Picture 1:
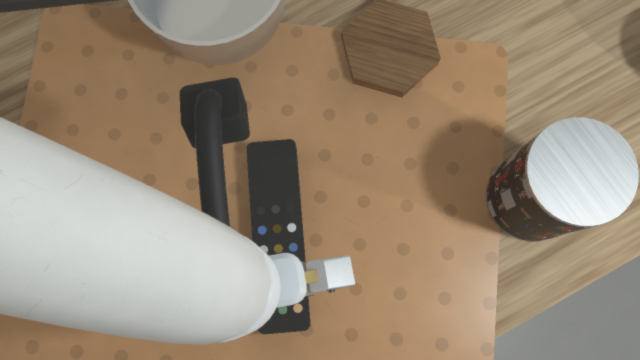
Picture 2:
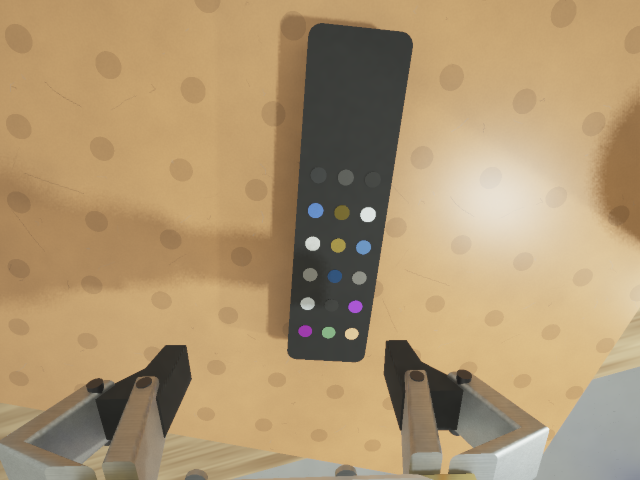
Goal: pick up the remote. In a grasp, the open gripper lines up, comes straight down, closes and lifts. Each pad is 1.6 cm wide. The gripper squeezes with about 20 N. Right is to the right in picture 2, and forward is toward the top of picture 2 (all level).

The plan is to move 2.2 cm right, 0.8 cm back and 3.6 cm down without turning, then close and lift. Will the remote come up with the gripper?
No

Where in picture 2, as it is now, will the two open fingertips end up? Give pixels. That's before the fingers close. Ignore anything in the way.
(261, 326) and (413, 323)

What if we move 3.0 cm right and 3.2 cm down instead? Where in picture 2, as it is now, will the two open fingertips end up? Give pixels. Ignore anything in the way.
(274, 316) and (433, 313)
